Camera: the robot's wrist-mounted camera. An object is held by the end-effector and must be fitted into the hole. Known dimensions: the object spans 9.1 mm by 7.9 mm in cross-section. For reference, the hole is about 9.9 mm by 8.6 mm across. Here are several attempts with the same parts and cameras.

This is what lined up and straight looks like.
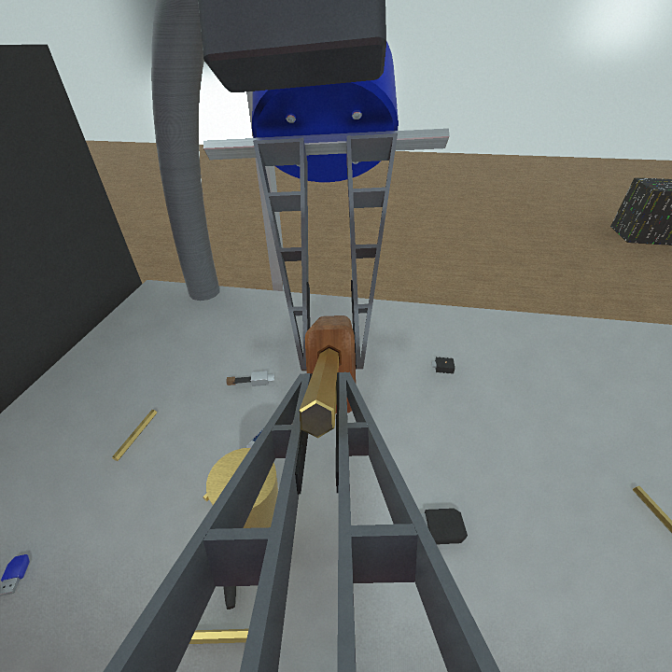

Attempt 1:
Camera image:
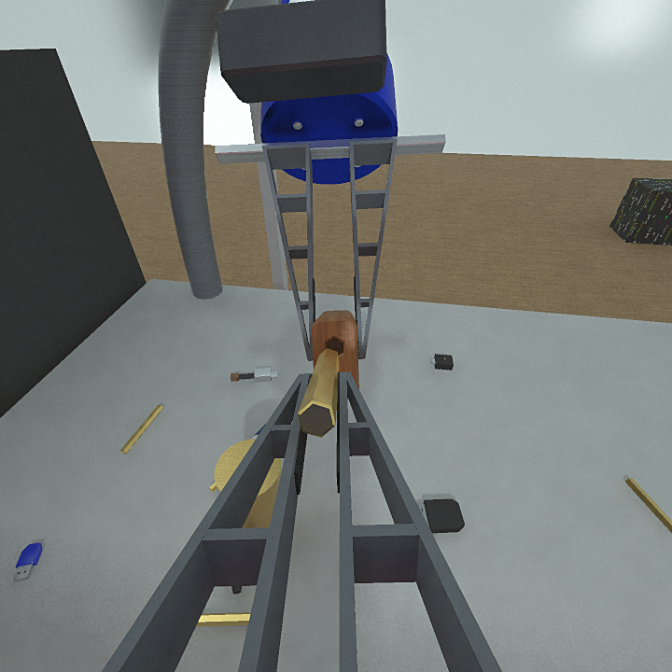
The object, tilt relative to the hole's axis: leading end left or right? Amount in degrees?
0°
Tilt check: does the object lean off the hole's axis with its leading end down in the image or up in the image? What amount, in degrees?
0°

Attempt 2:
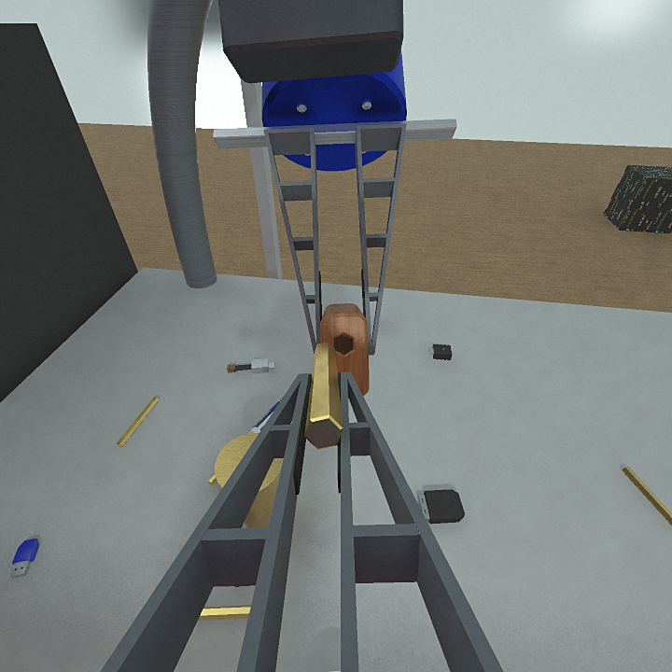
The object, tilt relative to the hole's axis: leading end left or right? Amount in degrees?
Left, 2°
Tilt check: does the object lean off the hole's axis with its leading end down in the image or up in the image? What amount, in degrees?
Up, 3°

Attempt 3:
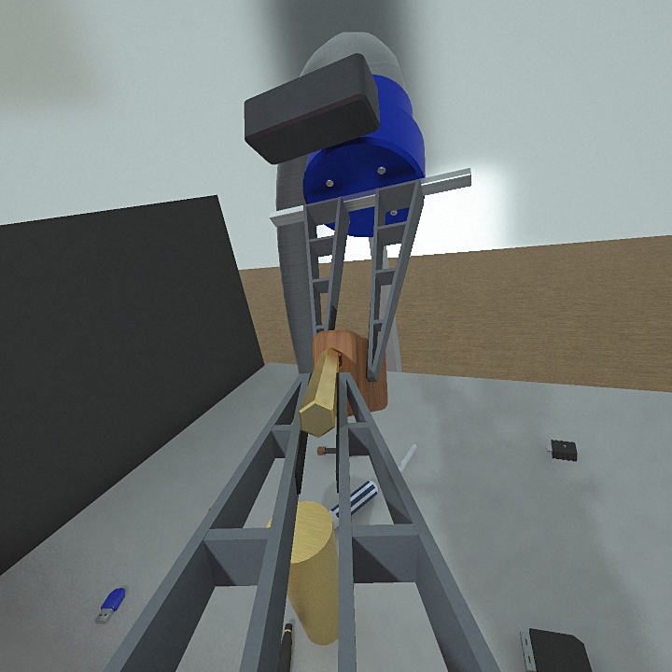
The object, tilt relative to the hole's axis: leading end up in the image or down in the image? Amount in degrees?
Up, 11°
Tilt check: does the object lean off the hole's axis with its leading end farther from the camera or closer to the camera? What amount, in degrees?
Farther, 23°

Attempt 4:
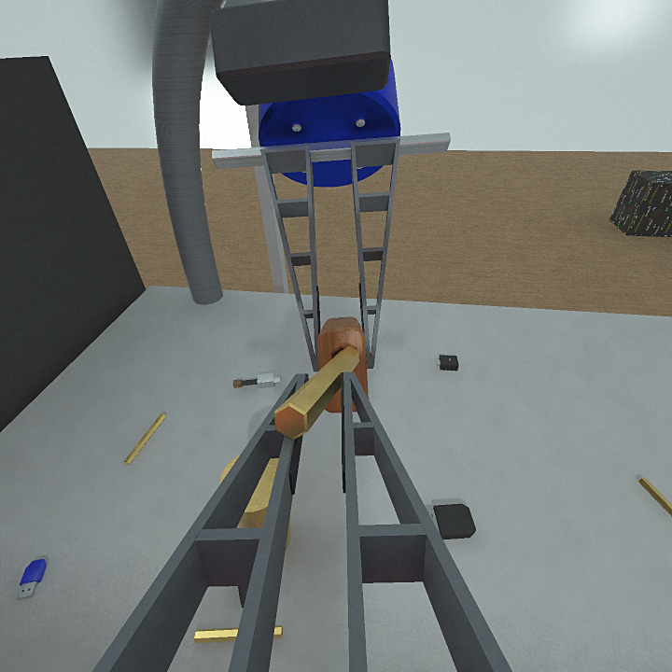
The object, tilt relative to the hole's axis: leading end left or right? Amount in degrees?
Right, 12°
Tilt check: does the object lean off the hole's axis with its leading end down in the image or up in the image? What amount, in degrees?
Up, 1°

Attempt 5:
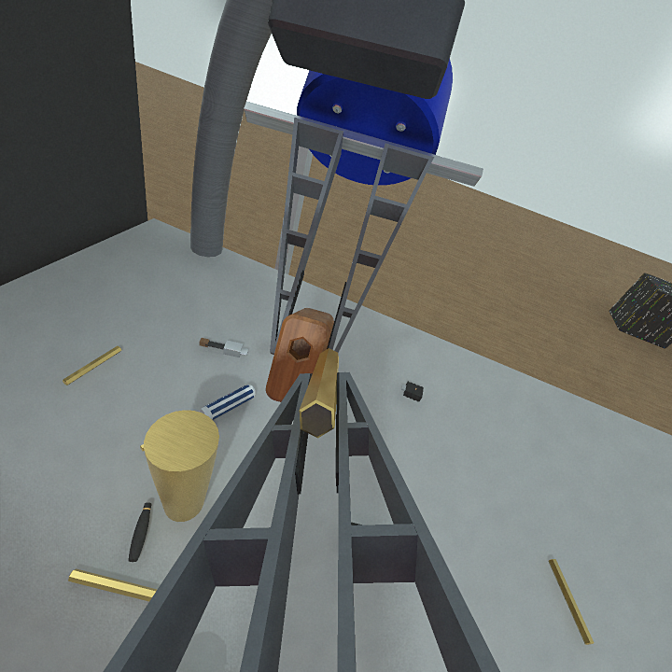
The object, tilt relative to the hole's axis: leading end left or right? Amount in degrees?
0°
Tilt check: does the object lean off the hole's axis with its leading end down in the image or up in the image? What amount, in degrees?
0°
